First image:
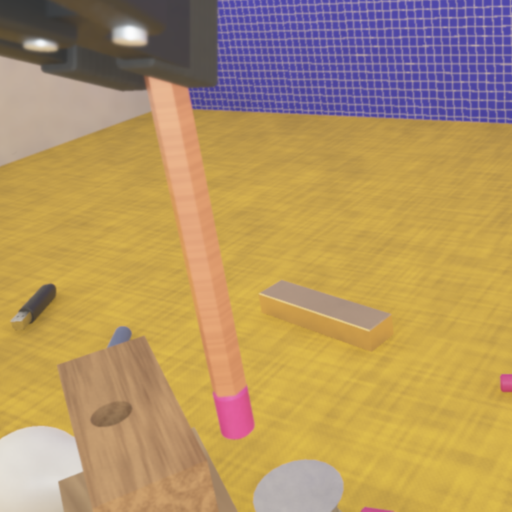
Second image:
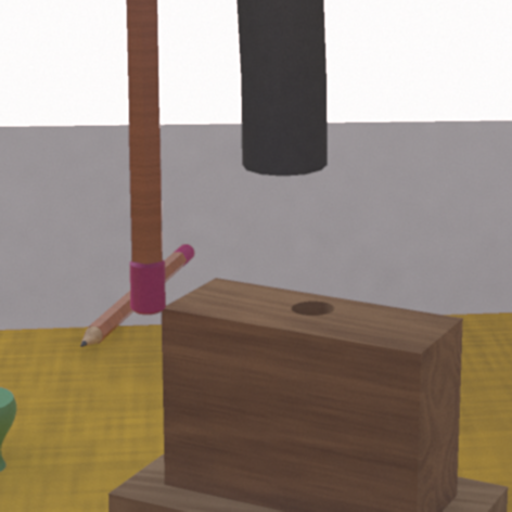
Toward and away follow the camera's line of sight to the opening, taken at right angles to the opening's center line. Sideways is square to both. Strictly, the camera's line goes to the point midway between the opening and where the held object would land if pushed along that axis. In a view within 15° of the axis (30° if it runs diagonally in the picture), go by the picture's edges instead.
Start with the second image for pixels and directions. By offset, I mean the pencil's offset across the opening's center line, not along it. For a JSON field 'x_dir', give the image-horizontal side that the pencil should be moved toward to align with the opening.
right
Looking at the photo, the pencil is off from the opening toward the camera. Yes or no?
Yes
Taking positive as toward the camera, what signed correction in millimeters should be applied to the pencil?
-7.6 mm
